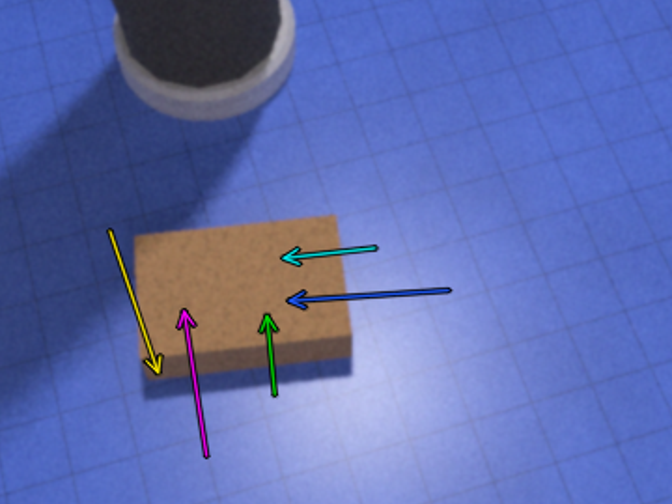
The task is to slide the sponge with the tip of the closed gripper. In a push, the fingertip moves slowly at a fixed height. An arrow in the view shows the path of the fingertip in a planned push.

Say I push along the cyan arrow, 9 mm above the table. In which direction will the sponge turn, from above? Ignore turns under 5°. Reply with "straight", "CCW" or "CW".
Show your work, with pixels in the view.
The push goes from (375, 248) to (283, 258).
In the view, it goes mostly left.
The center of mass is at (243, 296).
The push's line passes above the center of mass.
Pushing left, above the center of mass, turns it counterclockwise.
Answer: CCW
